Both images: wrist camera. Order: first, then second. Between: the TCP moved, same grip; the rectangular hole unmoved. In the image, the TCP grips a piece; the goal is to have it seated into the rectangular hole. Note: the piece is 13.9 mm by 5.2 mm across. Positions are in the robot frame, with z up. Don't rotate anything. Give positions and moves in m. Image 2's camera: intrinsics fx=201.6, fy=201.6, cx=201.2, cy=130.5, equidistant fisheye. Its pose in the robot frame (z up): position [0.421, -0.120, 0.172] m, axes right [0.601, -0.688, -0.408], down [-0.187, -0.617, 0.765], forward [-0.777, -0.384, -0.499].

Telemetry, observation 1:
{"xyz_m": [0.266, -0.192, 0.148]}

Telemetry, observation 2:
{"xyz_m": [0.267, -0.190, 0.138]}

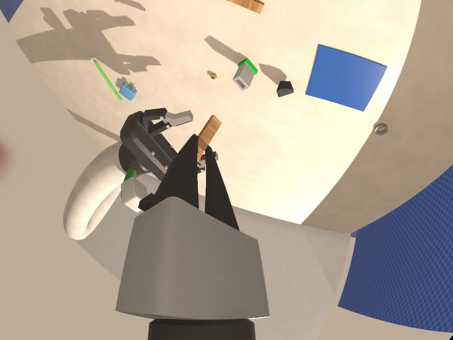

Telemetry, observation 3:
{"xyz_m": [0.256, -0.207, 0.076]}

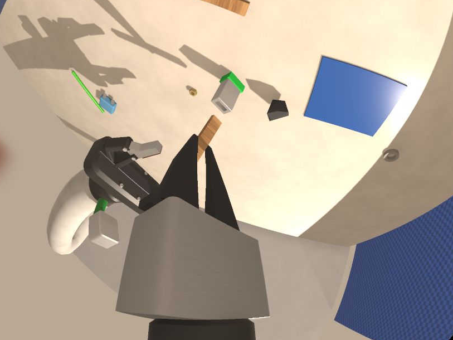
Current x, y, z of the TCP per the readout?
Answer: [0.256, -0.207, 0.076]
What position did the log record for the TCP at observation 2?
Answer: [0.267, -0.190, 0.138]
